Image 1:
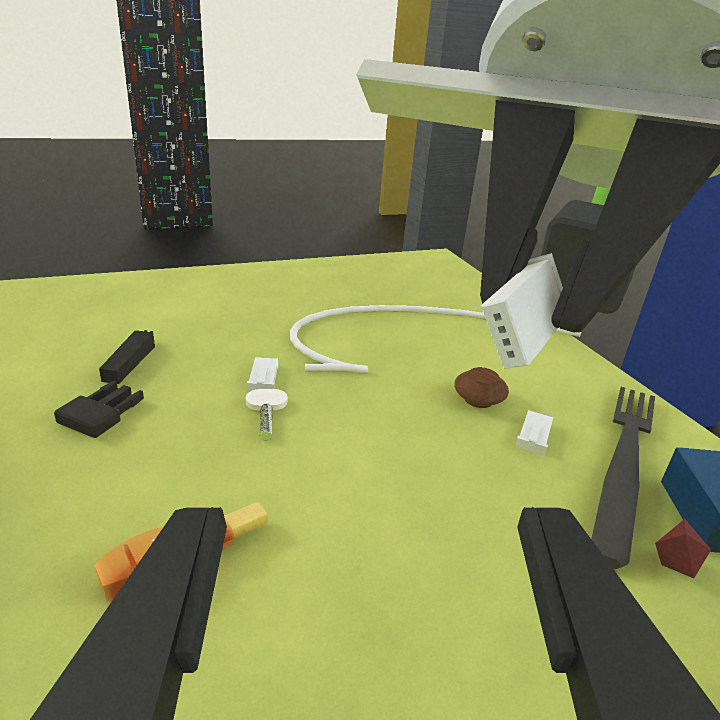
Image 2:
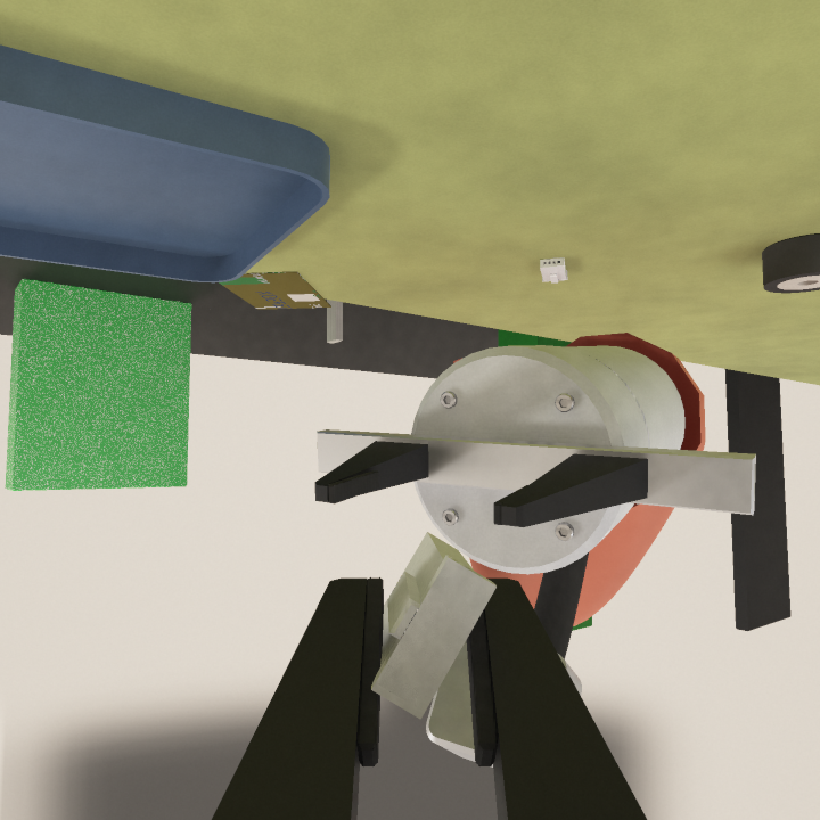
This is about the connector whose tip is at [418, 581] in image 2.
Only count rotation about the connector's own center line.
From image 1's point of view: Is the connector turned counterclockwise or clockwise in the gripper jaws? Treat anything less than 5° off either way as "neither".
counterclockwise
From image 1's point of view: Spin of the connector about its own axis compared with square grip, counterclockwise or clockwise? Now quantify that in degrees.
31° counterclockwise
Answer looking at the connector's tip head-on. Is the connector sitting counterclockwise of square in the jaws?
yes
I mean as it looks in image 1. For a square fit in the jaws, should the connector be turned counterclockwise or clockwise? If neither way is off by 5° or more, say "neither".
clockwise
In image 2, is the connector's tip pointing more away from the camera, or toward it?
away
